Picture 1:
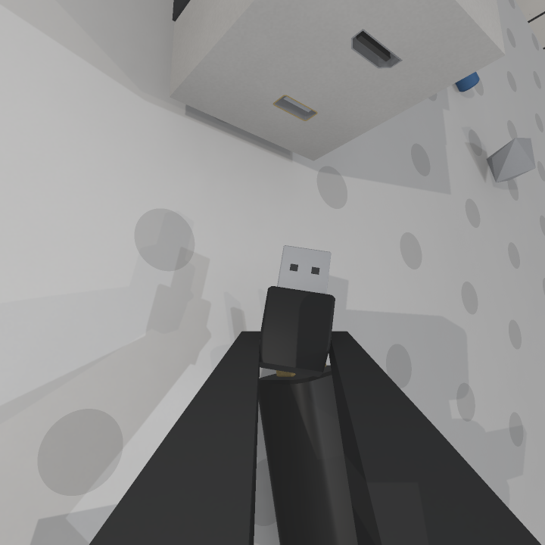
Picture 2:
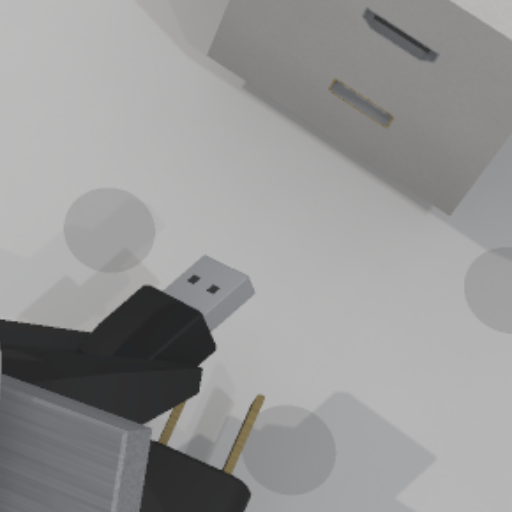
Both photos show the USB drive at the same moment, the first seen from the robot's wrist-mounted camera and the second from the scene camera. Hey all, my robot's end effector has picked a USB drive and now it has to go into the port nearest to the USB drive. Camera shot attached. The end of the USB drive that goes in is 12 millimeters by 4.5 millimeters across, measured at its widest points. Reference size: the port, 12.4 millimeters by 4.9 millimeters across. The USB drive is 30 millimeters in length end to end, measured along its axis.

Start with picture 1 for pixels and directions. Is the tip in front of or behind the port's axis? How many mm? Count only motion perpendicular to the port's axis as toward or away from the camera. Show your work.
Picture 1: tip at (306, 251), port at (295, 108)
Picture 2: tip at (230, 273), port at (361, 103)
Let g be the gap along the axis, d the offset away from picture 1's camera, and s the offset to the right in picture 1
s ≈ 2.3 mm
In picture 1 it looks 34.0 mm out along the axis: 0.81 g + 0.58 d - 0.01 s = 34.0
In picture 2 it looks -0.5 mm across the axis (right is positive): 0.73 d + 0.69 s = -0.5
Solving: g = 44.1 mm, d = -2.9 mm
=> 2.9 mm in front

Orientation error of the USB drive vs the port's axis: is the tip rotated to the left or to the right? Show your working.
Tip at (306, 251)
20 mm back along its center line: (296, 328)
If it were straight, that would be at (308, 330)
The difference has a component of 12.2 px to the left
At about 4.18 px/mm, that's 12.2 / 4.18 = 2.9 mm
Its back end leans asin(2.9 / 20) = 8° that way, so its tip points to the right
=> right

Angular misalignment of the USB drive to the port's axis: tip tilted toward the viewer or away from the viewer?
away

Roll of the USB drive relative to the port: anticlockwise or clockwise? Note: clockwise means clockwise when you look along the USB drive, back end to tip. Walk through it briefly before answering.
Across its tip, its midline runs from (283, 248) to (330, 255)
Matched to the port, that would run from (289, 242) to (323, 260)
So it's rolled about 39° anticlockwise
=> anticlockwise

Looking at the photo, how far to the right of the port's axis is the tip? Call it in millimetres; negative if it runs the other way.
2.3
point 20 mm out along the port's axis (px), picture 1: (296, 172)
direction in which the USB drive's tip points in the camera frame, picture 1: [0.16, -0.92, 0.36]
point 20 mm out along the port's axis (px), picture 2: (300, 183)
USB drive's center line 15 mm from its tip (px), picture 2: (169, 325)
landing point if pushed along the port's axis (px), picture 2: (364, 94)
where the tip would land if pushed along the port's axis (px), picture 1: (303, 101)
